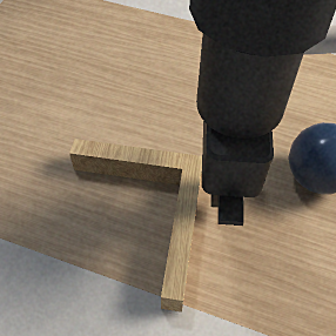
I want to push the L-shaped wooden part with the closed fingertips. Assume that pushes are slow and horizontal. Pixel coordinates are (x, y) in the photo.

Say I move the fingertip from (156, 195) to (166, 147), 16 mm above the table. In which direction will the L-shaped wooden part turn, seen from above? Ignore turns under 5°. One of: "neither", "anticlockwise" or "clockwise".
neither
